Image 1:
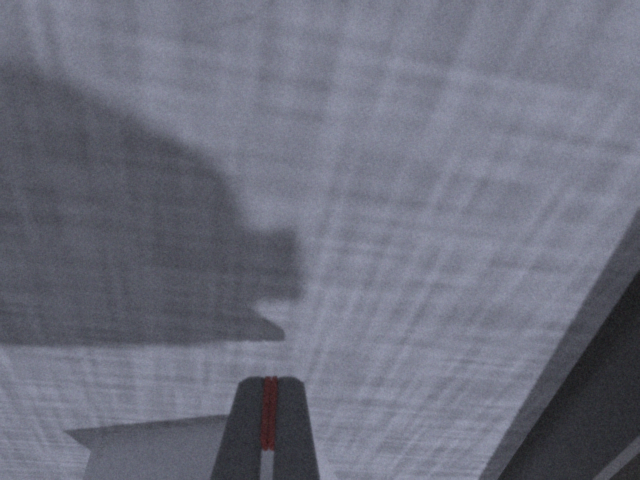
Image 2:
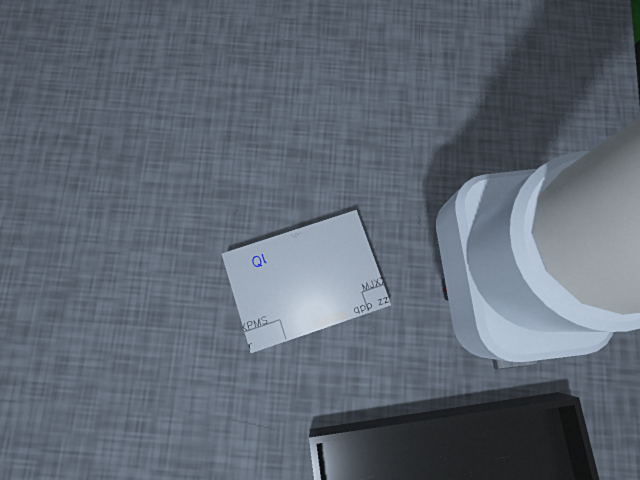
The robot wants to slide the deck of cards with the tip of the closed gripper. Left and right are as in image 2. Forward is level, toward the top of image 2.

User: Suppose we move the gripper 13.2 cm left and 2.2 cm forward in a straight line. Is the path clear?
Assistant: No.
